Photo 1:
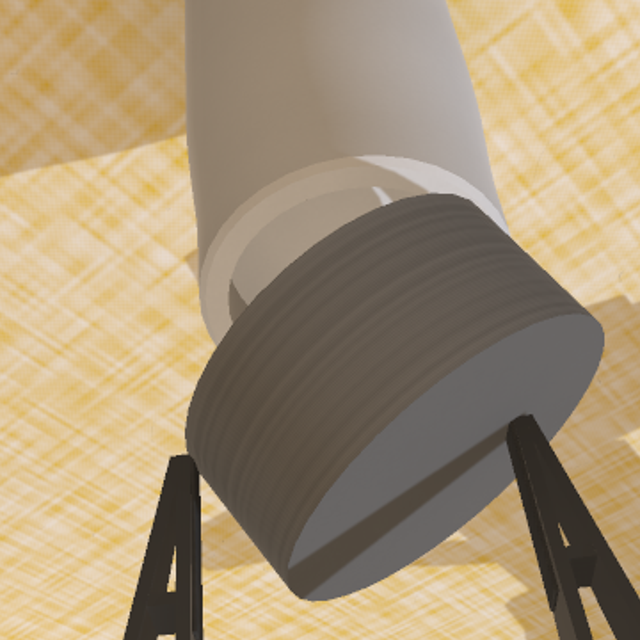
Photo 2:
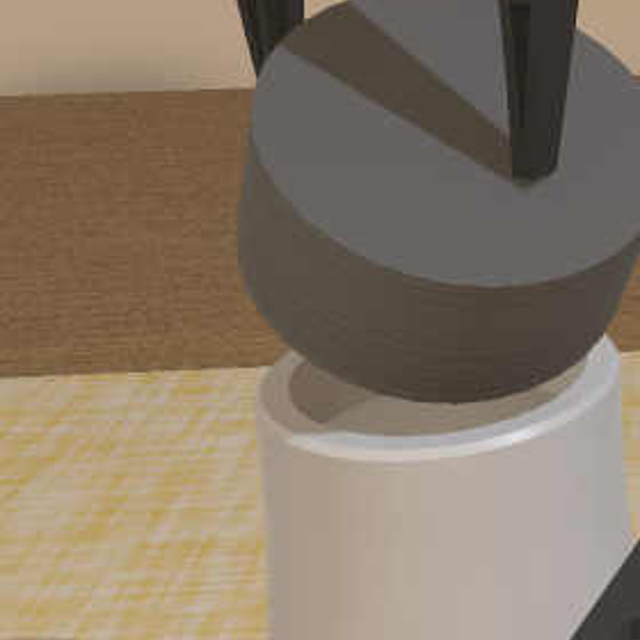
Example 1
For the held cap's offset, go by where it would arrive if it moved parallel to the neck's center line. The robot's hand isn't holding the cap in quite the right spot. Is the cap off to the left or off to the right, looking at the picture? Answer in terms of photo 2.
It's off to the right.

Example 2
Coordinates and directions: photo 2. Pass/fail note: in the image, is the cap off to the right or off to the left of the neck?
Off to the right

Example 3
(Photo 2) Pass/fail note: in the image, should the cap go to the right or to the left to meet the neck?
To the left

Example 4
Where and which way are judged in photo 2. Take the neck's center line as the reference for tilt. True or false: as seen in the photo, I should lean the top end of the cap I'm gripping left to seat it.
True

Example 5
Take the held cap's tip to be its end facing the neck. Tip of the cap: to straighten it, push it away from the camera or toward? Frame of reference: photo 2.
Toward

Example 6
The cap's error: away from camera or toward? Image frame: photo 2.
Away from the camera.

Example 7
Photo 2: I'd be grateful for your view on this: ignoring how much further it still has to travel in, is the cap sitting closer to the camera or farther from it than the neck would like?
farther
